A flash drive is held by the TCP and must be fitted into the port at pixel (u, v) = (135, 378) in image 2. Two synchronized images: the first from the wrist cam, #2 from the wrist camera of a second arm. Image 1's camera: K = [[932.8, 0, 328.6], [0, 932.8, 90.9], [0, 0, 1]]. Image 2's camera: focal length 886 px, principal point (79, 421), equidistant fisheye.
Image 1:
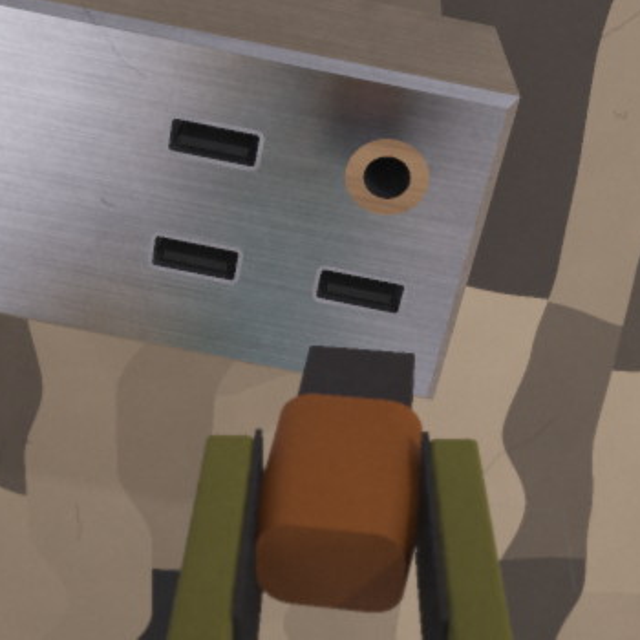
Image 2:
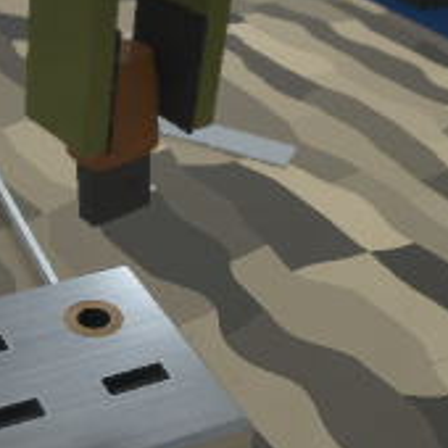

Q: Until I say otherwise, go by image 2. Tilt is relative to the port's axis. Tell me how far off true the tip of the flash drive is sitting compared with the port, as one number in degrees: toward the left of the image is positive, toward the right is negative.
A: -4°
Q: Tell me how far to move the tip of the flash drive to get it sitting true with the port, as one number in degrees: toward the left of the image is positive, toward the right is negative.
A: 4°
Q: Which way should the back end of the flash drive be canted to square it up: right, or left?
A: It should be canted right.
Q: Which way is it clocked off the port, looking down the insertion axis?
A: Counterclockwise
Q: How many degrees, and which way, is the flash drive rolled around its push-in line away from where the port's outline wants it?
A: 11° counterclockwise.
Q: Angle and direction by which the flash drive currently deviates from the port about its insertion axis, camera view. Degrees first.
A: 11° counterclockwise
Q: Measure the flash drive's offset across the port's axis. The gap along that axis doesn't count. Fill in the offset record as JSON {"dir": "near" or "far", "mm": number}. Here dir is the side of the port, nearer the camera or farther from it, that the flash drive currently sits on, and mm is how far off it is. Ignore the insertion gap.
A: {"dir": "far", "mm": 8.4}
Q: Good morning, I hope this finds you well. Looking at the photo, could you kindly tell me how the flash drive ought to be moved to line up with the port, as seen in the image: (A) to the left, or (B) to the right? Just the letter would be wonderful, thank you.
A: B
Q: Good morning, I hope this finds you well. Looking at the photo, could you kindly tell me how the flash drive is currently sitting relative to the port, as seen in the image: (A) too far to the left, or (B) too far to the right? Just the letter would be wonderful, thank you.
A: A
